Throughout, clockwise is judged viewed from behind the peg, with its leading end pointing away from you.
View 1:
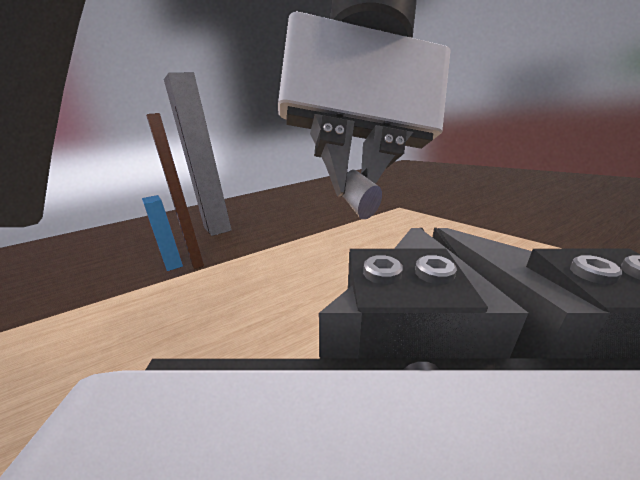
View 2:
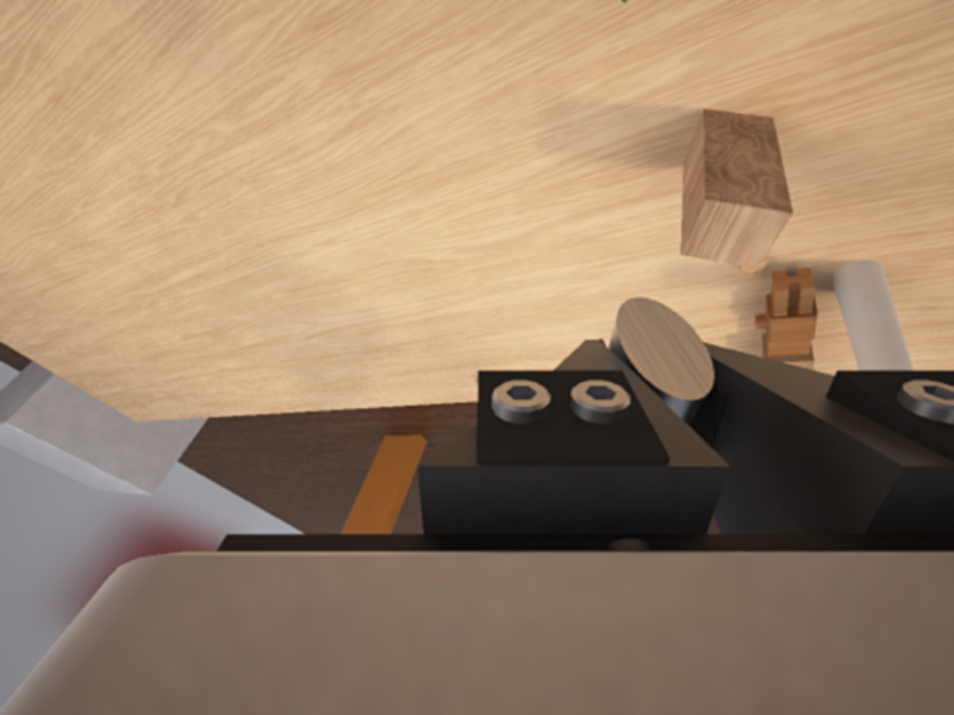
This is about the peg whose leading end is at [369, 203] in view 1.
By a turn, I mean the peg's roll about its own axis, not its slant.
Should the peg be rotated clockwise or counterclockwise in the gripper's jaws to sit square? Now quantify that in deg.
clockwise, 14°
